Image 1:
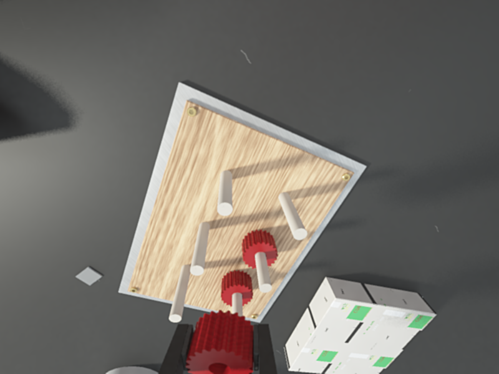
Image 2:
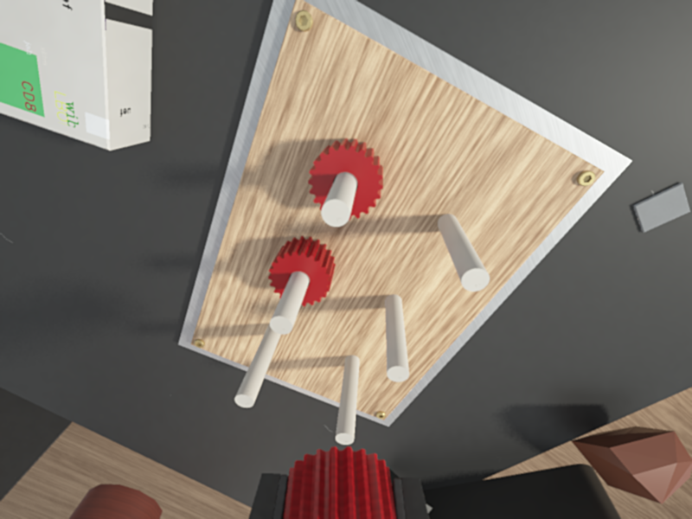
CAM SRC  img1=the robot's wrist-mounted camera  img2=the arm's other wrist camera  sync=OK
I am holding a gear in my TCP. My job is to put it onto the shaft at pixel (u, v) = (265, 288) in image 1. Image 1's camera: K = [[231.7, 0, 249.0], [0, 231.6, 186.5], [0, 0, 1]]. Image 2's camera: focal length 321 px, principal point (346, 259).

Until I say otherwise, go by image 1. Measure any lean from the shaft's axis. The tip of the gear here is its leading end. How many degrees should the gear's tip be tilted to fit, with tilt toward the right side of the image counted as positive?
-7°
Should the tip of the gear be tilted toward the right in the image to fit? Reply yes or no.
no
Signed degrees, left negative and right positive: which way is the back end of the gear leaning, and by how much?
-7°
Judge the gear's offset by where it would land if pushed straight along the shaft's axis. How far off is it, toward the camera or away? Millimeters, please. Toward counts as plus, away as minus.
+21.6 mm
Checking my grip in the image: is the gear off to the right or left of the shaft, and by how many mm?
Left, 25.7 mm
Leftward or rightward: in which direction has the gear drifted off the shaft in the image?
Leftward
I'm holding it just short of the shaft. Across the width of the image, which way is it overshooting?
To the left.
